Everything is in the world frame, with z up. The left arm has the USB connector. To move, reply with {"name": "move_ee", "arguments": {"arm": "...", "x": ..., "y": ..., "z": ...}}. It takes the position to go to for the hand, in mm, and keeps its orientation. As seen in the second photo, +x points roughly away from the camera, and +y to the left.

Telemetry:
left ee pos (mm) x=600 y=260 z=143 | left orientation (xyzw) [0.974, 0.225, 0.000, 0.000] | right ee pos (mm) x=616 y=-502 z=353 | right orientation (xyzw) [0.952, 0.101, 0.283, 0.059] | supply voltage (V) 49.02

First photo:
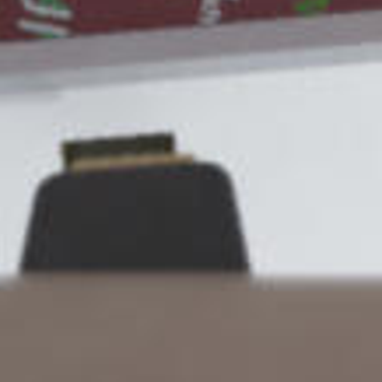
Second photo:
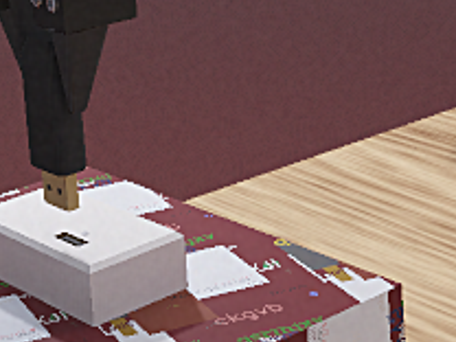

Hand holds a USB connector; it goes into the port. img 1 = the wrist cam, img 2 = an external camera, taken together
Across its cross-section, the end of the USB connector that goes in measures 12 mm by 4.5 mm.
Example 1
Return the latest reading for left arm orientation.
[0.974, 0.225, 0.000, 0.000]
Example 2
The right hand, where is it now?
x=616 y=-502 z=353
